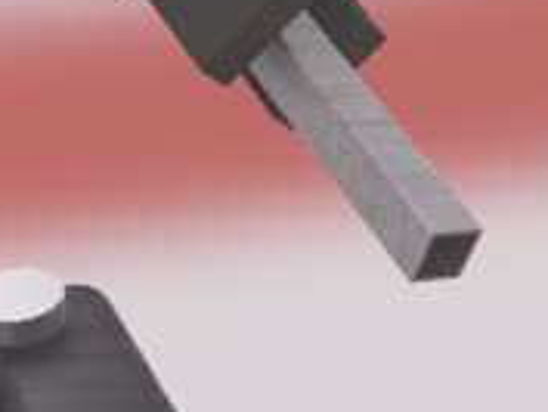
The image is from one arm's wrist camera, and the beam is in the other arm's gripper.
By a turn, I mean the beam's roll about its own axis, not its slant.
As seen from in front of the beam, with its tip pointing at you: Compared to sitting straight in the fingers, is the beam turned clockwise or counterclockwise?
Counterclockwise
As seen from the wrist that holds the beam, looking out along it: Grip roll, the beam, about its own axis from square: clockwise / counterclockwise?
Clockwise
